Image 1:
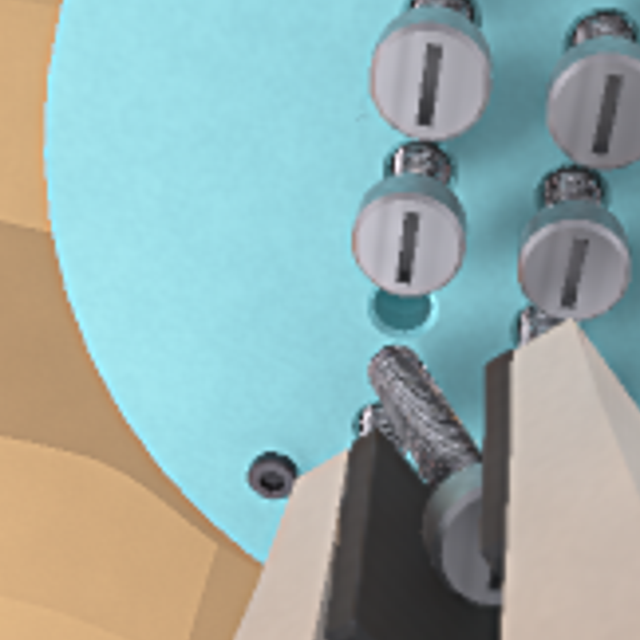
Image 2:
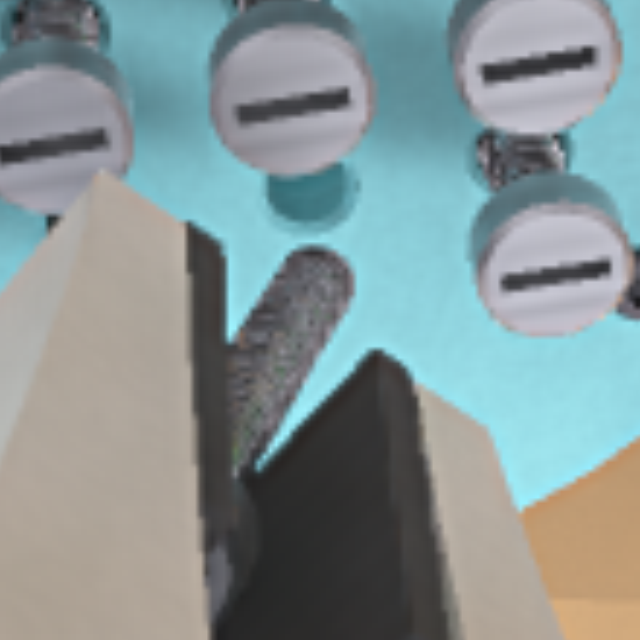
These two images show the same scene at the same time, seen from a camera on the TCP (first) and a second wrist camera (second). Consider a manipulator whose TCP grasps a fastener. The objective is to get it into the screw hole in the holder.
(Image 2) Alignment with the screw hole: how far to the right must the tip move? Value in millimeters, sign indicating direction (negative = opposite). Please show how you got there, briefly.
Tip at (318, 281), screw hole at (307, 190)
Gap along the axis ≈ 9.2 mm
Pushed straight in, it lands at (305, 188)
Its miss has a component of 1.9 px to the left
Scale that way ≈ 19.17 px/mm
Offset = 1.9 / 19.17 = 0.1 mm
So: 0.1
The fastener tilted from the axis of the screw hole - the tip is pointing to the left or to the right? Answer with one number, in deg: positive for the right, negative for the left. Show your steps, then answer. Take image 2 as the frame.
Tip at (318, 281)
10 mm back along its center line: (272, 354)
If it were straight, that would be at (334, 395)
The difference has a component of 55.4 px to the left
At about 21.93 px/mm, that's 55.4 / 21.93 = 2.5 mm
Its back end leans asin(2.5 / 10) = 14° that way, so its tip points to the right
So: 14
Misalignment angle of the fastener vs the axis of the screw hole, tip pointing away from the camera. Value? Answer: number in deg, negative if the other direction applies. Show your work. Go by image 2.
Tip at (318, 281)
10 mm back along its center line: (272, 354)
If it were straight, that would be at (334, 395)
The difference has a component of 42.5 px nearer to the camera
At about 18.17 px/mm, that's 42.5 / 18.17 = 2.3 mm
Its back end leans asin(2.3 / 10) = 13° that way, so its tip points further from the camera
So: 13
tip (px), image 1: (393, 369)
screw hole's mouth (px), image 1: (402, 308)
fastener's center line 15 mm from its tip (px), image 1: (437, 441)
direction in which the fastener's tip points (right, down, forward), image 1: [-0.25, -0.43, 0.87]
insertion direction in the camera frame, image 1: [0.03, -0.63, 0.78]
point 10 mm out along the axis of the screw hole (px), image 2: (321, 291)
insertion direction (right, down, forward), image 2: [-0.03, -0.63, 0.78]
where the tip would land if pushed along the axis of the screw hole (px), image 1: (403, 307)
